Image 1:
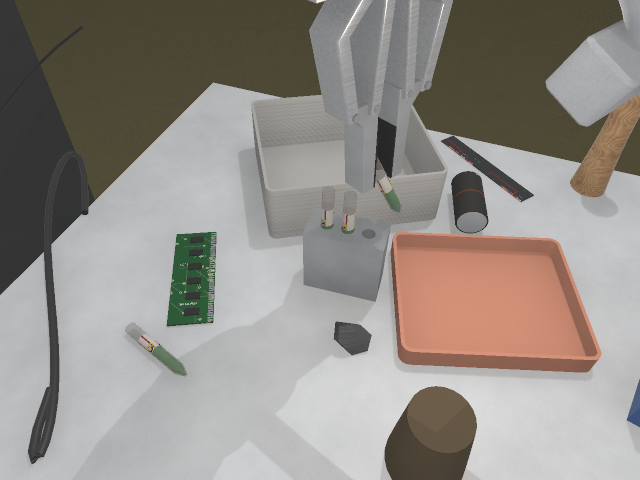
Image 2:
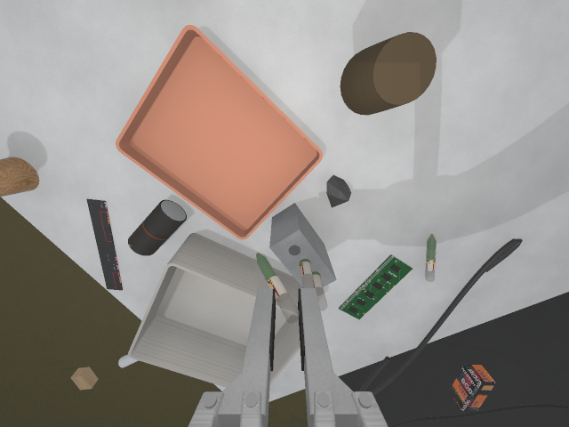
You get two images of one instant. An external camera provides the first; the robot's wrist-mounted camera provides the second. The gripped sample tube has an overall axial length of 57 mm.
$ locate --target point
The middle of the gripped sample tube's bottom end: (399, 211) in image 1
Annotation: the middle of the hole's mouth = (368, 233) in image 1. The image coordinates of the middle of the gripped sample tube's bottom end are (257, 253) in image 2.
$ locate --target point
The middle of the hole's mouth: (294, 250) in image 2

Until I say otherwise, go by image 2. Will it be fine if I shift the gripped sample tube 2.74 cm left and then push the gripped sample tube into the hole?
Not yet. That move goes the wrong way. Swing the gripped sample tube's tail end 26° left and 9° towards the camera, pivoting on its tip. Shift the gripped sample tube 2.74 cm right. Then slide it straight in.
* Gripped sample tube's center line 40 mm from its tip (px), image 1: (380, 177)
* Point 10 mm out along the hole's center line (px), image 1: (370, 223)
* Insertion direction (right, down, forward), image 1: [-0.02, 0.69, 0.73]
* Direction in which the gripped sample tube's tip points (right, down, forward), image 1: [0.41, 0.50, 0.76]
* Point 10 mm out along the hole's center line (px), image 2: (295, 258)
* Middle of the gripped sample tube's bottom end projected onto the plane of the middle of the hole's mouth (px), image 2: (257, 249)
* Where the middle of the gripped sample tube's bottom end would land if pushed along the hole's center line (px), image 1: (398, 216)
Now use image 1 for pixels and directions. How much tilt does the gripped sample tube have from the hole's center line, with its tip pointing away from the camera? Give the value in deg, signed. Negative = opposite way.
+15
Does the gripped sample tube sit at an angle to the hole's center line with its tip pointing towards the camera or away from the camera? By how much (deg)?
Away, 15°
